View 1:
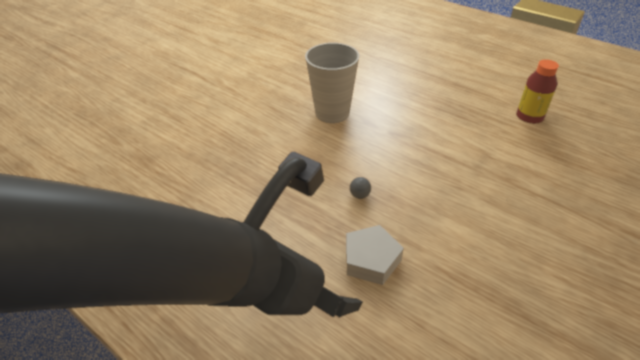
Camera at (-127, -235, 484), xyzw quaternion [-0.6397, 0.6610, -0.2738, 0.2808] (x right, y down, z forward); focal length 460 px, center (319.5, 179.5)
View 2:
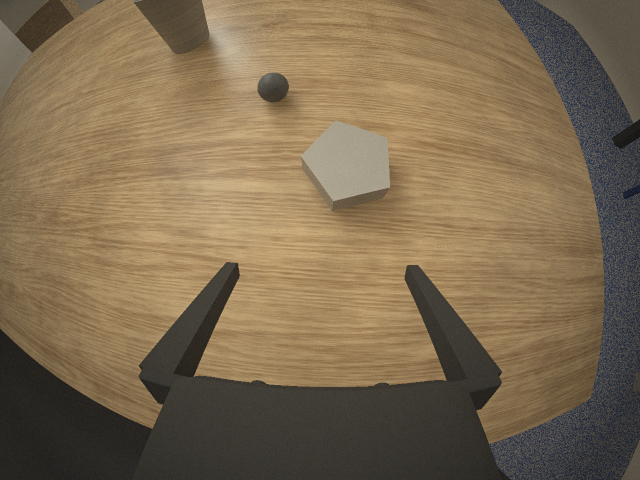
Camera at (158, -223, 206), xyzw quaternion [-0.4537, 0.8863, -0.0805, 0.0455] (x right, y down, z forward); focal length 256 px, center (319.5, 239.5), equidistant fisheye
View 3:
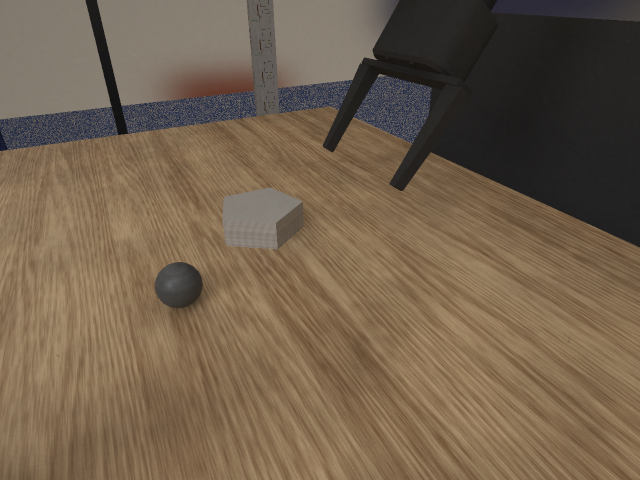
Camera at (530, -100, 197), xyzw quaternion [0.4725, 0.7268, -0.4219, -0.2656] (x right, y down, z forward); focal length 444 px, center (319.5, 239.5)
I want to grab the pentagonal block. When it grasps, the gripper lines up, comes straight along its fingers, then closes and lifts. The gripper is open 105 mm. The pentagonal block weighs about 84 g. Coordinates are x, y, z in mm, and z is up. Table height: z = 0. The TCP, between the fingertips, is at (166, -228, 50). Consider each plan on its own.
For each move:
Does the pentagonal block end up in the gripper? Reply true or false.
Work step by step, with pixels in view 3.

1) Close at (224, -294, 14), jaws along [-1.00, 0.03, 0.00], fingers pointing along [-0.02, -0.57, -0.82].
Open fingertips: (231, 243) and (294, 194)
Their height above the table: 14 mm
Way in: clear.
The fingers overlap it by 18 mm from their tips.
Width at the pads: 65 mm
Once gripped, the pads press on it about 20° from head-on.
Weight: about 84 g
Center of mass: (260, 217)
The pads can hold that.
Answer: true

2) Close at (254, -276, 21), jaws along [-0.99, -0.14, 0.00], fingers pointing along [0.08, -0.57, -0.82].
Open fingertips: (239, 261) and (288, 201)
Their height above the table: 21 mm
Way in: a finger hits the pentagonal block at (295, 198).
Answer: false

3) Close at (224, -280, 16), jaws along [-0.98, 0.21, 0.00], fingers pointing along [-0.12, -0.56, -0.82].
Open fingertips: (237, 240) and (315, 196)
Their height above the table: 16 mm
Way in: clear.
The fingers overlap it by 15 mm from their tips.
Width at the pads: 57 mm
Once gripped, the pads press on it about 20° from head-on.
Weight: about 84 g
Center of mass: (260, 217)
The pads can hold that.
Answer: true

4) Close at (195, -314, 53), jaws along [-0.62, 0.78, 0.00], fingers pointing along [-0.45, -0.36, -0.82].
Open fingertips: (203, 167) and (315, 156)
Their height above the table: 53 mm
Way in: clear.
Between the pads: nothing. They close 43 mm to the side of it.
Answer: false

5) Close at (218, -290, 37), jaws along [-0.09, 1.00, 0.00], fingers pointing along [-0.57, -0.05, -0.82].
Open fingertips: (219, 184) and (328, 198)
Their height above the table: 37 mm
Way in: clear.
Between the pads: nothing. They close 10 mm short of it.
Answer: false
